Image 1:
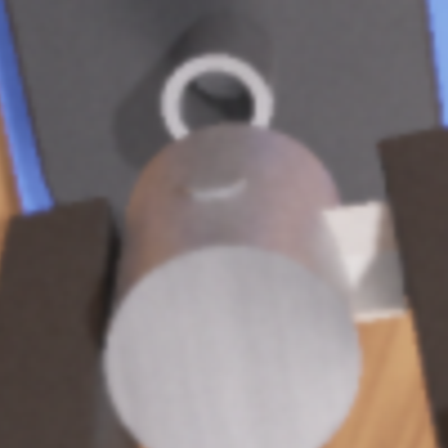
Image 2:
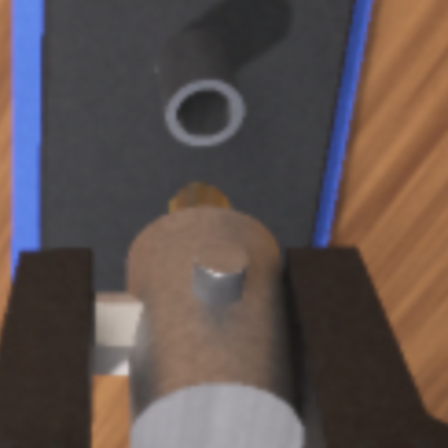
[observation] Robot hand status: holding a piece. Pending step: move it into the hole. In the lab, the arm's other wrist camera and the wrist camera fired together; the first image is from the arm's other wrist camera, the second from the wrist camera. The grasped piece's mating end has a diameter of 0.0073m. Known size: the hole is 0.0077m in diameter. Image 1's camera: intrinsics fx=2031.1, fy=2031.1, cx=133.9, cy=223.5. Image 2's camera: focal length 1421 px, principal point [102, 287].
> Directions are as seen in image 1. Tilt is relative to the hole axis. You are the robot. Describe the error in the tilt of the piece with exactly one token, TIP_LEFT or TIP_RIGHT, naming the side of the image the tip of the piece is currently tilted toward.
TIP_LEFT
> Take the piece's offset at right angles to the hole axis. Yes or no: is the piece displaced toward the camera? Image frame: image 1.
Yes
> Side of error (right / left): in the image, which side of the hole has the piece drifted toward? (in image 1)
Right
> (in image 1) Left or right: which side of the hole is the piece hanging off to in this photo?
right
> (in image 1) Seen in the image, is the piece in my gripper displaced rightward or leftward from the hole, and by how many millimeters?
Rightward, 2.9 mm
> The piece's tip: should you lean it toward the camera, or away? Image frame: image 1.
toward
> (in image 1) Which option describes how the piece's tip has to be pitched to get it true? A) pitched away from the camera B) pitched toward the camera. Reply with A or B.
B
